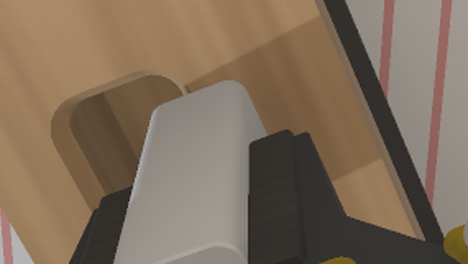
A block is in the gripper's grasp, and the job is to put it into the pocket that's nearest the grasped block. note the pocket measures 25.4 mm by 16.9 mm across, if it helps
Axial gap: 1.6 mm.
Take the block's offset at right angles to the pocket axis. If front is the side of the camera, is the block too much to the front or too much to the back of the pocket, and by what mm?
Too much to the front, 4.8 mm.

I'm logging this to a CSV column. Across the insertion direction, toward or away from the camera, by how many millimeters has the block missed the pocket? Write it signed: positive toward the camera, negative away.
4.8

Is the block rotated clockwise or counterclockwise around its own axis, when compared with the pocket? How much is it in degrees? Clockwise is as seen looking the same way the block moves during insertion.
0.0°

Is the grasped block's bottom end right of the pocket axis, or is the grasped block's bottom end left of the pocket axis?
Right

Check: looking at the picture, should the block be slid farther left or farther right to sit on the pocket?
Farther left

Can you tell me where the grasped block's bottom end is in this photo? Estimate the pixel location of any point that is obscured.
(225, 158)

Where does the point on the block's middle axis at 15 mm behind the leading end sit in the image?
(219, 248)

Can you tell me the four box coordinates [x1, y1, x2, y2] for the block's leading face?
[145, 73, 301, 238]

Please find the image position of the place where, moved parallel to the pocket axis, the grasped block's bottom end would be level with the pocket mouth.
(225, 151)

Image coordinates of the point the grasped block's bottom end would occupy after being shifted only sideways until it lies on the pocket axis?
(148, 179)
